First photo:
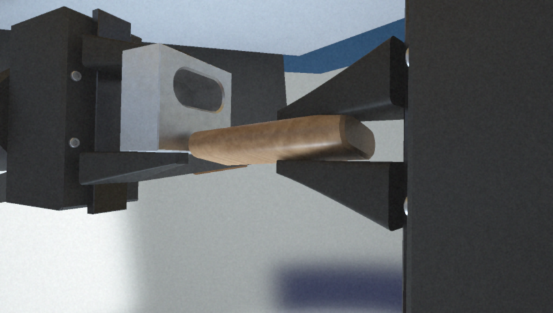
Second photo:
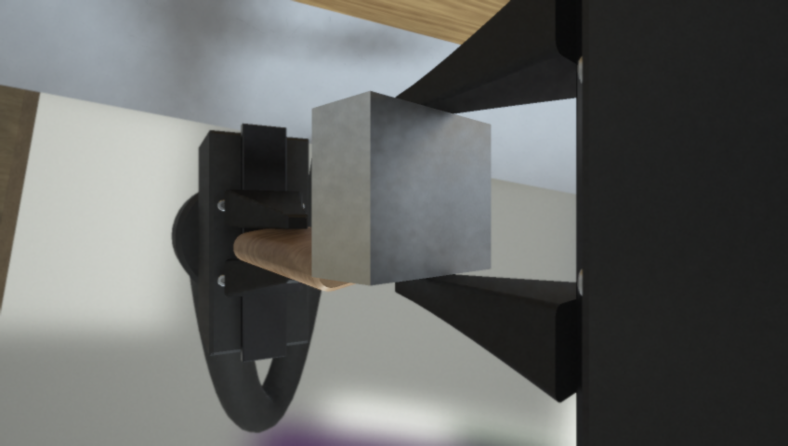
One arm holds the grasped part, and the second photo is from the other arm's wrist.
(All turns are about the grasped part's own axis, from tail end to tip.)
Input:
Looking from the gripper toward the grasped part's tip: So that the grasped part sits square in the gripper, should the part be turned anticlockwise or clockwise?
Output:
anticlockwise

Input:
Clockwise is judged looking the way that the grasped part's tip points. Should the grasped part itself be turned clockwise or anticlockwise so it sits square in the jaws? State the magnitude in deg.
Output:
11° anticlockwise

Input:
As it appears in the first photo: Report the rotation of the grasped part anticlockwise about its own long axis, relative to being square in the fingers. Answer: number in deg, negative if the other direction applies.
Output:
-11
